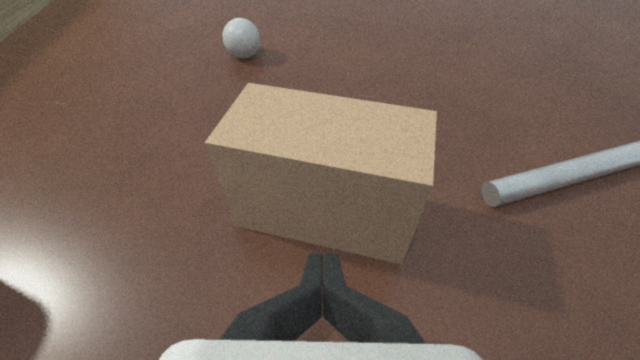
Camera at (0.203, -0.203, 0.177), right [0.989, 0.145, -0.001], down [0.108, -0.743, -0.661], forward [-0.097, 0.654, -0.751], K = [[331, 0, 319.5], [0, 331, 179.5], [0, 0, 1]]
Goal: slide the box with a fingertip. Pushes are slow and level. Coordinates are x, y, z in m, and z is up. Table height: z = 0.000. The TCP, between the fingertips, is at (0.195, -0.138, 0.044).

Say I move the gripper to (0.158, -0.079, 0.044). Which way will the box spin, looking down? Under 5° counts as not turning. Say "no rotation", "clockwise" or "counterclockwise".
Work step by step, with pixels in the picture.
The push goes from (323, 268) to (273, 164).
In the picture, it goes mostly up.
The center of mass is at (325, 173). Projected to the push's height, it's at (325, 163).
The push's line passes left of the center of mass.
Pushing up, left of the center of mass, turns it clockwise.
Answer: clockwise

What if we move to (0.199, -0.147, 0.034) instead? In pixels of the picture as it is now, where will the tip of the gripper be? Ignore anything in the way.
(329, 302)

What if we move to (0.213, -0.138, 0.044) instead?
(365, 274)
